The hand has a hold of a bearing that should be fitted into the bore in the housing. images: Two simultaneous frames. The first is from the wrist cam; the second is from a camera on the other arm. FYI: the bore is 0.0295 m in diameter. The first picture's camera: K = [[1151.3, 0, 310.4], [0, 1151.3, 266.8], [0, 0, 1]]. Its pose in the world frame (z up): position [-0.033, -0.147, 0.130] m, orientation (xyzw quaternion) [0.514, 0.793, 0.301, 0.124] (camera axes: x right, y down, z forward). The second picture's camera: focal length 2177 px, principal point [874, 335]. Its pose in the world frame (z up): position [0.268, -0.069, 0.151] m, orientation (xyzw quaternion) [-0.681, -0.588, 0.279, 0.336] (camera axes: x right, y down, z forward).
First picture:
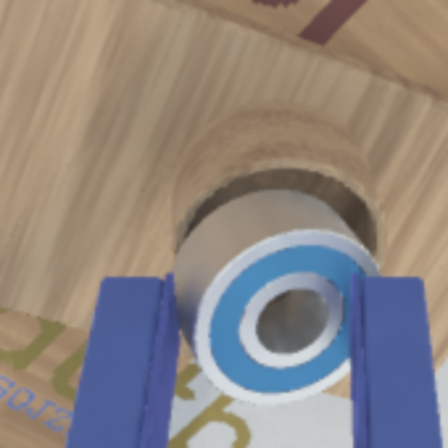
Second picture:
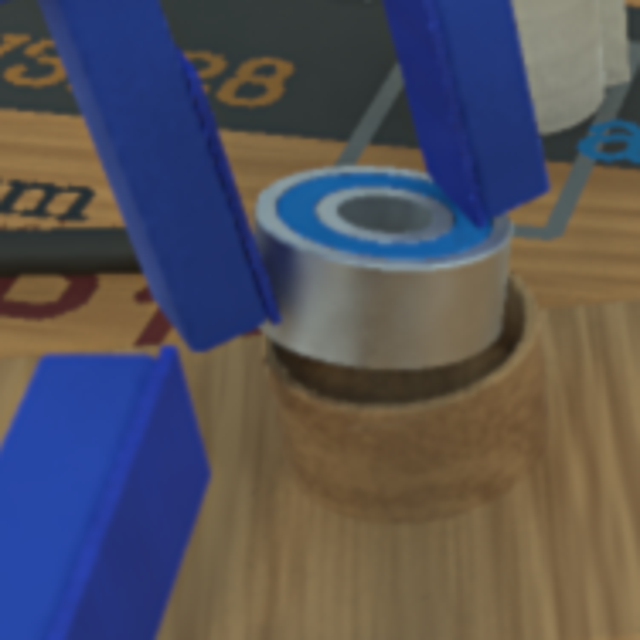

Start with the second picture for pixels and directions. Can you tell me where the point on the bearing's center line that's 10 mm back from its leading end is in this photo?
[383, 235]
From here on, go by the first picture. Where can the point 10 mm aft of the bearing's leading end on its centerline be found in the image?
[286, 311]
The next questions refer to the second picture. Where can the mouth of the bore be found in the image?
[401, 324]
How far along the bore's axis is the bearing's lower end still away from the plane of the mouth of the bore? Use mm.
4.1 mm
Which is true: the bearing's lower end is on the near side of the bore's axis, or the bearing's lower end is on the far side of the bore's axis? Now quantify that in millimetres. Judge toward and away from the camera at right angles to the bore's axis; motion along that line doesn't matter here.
Near side, 2.4 mm
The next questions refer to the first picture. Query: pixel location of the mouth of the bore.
[281, 251]
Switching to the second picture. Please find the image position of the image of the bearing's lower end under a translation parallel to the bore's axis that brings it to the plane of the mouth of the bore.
[381, 339]
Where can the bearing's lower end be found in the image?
[377, 312]
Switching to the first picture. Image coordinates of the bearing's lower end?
[263, 277]
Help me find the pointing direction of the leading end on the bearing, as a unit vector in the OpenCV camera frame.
[-0.36, -0.49, 0.79]
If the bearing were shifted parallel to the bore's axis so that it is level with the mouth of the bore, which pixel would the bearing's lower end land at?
[260, 260]
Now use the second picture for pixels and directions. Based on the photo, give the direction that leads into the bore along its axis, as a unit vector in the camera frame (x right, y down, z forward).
[-0.02, 0.79, 0.62]
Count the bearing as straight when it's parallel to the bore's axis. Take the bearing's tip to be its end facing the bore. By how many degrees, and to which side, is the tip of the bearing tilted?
12.0° to the left
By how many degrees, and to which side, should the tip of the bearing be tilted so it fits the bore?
12.0° to the right
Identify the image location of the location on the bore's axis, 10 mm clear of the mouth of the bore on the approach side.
[391, 257]
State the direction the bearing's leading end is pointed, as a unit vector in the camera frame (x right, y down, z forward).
[-0.17, 0.89, 0.42]
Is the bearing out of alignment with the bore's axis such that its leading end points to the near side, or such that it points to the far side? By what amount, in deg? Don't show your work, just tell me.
Near side, 10.4°
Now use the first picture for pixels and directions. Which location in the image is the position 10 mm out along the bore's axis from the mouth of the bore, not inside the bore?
[288, 292]
